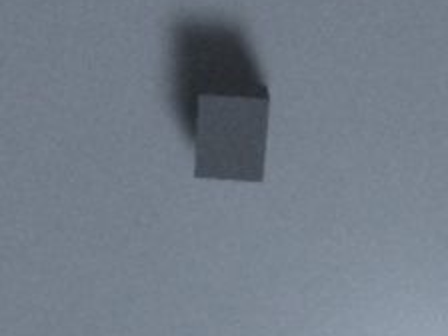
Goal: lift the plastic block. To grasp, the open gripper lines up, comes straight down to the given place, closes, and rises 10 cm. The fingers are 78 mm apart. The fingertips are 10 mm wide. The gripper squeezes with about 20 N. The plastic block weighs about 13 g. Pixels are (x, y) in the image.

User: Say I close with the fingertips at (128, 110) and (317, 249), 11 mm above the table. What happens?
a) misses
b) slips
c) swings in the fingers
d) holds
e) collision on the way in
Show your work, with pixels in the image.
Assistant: Way in: clear.
The fingers overlap it by 15 mm from their tips.
They meet a corner or a slope.
That's too steep for friction to hold.
Answer: b
